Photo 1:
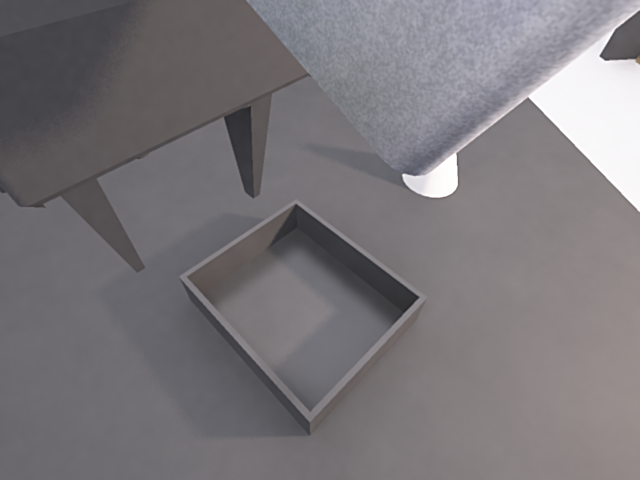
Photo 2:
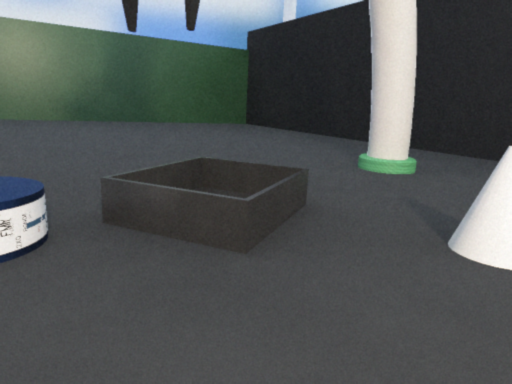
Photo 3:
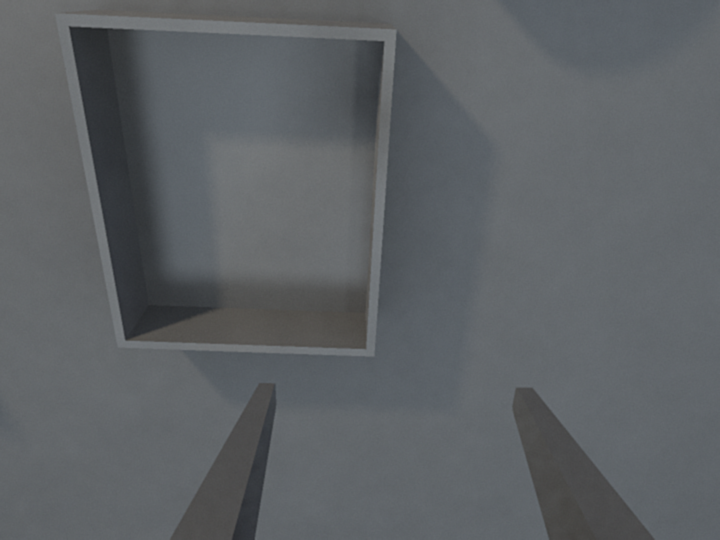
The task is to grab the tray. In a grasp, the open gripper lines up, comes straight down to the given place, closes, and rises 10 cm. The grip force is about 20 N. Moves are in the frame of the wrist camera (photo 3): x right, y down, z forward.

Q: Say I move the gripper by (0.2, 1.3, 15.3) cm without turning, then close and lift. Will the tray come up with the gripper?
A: No

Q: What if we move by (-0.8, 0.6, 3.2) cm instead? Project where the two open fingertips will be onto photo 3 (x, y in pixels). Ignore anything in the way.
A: (265, 389) and (456, 392)

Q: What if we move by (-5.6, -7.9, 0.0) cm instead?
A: (34, 50) and (273, 55)

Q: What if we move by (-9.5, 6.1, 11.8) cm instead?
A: (101, 471) and (225, 473)

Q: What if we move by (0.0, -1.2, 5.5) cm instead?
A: (301, 318) and (467, 321)
